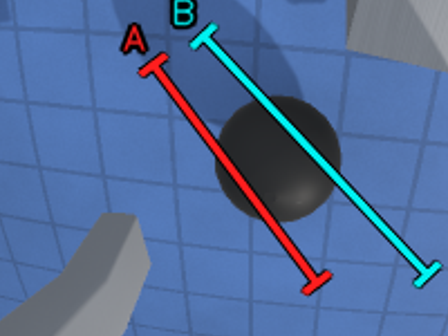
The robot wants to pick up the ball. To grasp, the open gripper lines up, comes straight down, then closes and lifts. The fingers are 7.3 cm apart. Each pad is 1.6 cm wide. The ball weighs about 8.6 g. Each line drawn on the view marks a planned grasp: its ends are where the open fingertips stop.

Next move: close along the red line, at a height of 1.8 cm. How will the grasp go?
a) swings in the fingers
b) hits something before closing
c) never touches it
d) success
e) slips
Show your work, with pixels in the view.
Open fingertips: (153, 64) and (316, 282)
Way in: clear.
The fingers overlap it by 1.2 cm from their tips.
Width at the pads: 2.7 cm
Once gripped, the pads press on it about 20° from head-on.
Weight: about 8.6 g
Center of mass: (277, 159), 0.8 cm horizontally from the middle of where it's gripped
The pads can hold that.
Answer: d
